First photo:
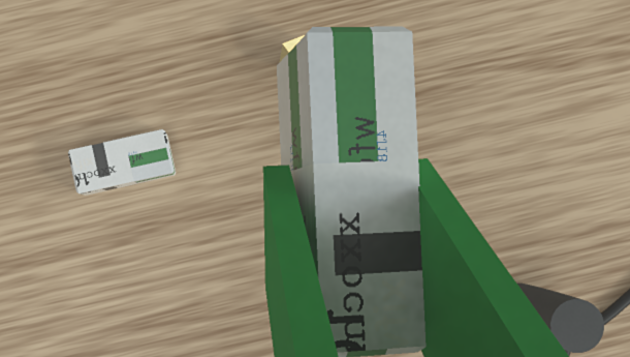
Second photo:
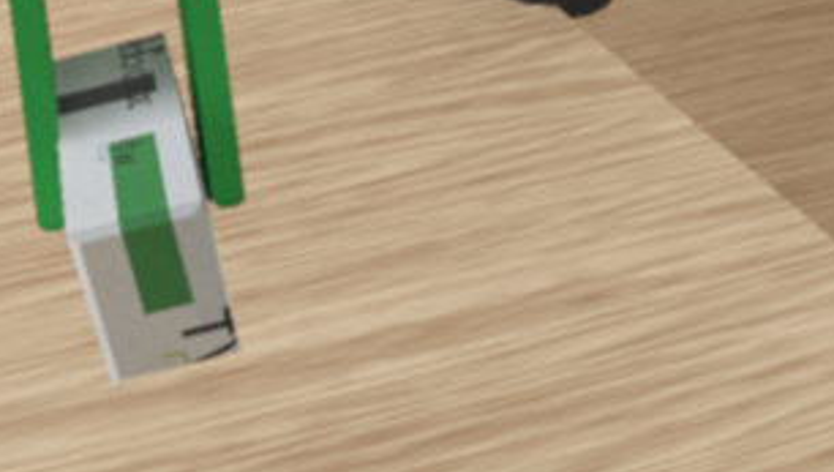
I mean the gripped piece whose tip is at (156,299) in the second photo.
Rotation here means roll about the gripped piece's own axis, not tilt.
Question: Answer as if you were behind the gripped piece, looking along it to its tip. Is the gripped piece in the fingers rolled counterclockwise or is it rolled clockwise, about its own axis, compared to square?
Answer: clockwise
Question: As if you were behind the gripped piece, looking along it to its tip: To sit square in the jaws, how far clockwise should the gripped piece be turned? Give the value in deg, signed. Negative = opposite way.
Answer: -8
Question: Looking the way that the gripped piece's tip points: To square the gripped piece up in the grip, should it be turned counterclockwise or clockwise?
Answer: counterclockwise
